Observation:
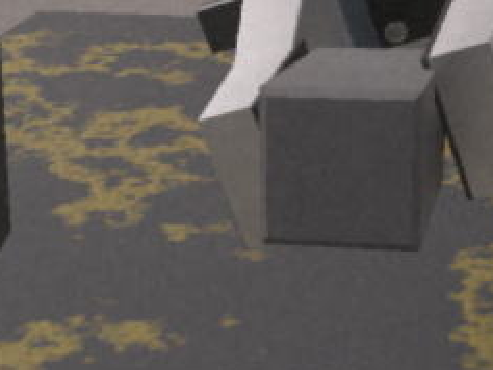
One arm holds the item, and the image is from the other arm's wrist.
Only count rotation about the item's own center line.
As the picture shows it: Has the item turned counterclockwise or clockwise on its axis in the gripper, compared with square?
Clockwise
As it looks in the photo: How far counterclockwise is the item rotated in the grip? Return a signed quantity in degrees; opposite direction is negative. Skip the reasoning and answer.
-17.1
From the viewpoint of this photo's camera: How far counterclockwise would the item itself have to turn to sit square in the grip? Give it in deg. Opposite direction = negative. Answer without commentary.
17.1
